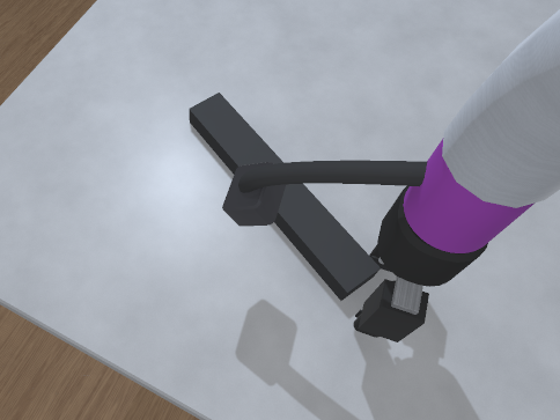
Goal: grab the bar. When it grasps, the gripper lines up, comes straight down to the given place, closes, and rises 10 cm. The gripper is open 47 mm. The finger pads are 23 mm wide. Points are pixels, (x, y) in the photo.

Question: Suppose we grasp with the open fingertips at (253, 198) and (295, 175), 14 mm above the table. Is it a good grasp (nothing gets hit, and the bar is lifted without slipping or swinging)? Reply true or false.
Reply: true
